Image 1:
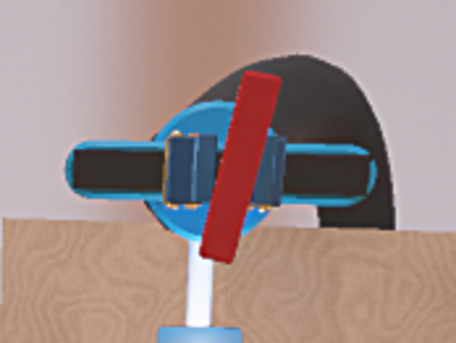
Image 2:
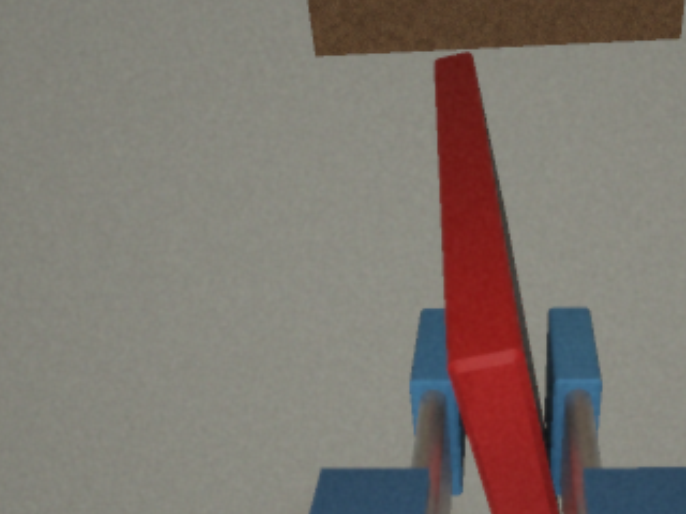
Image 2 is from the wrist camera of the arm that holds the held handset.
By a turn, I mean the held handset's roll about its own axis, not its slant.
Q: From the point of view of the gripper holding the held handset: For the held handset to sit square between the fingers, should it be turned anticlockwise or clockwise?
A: clockwise
